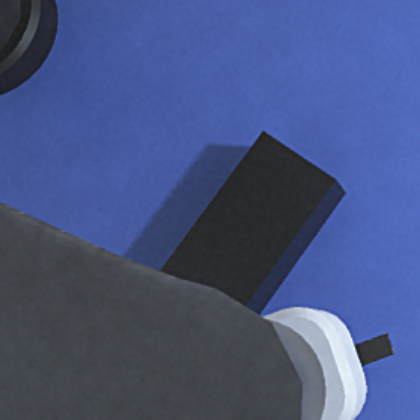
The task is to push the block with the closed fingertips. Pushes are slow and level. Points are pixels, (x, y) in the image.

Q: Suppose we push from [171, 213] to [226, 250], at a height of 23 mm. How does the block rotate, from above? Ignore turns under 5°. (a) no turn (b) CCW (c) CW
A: b
